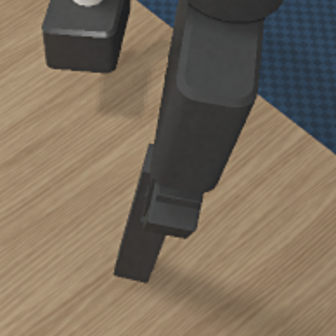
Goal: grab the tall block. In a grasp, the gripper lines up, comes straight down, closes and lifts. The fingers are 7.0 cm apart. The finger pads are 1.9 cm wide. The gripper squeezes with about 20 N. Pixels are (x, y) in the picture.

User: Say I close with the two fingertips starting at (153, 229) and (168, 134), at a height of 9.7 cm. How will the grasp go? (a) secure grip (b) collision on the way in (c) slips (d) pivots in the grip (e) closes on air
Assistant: a
